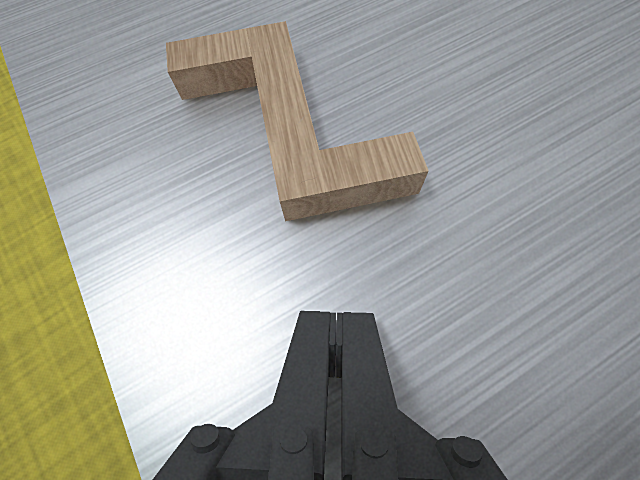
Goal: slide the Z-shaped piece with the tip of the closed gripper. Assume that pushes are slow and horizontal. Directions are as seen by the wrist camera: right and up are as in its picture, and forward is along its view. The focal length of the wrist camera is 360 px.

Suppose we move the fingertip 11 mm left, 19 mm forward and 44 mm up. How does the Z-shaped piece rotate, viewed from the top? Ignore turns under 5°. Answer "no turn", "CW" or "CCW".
no turn

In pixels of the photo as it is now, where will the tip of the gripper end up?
(300, 185)

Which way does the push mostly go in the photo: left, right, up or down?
up

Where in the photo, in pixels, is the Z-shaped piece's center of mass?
(285, 114)

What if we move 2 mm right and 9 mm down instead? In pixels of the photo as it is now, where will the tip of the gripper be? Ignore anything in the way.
(344, 358)
